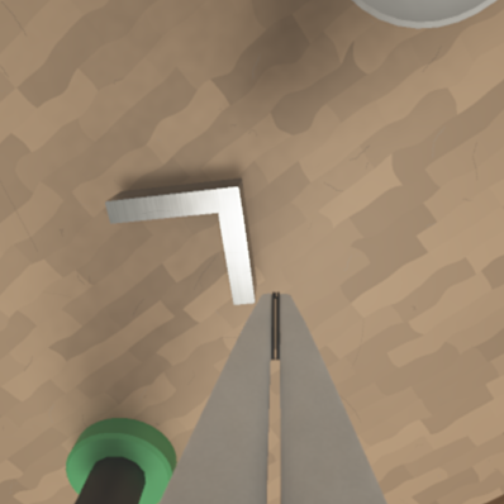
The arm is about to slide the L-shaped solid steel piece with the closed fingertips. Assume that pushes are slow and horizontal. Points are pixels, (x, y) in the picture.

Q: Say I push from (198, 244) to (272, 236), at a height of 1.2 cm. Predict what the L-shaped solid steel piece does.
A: It slides, and turns counterclockwise by about 20° (seen from above).
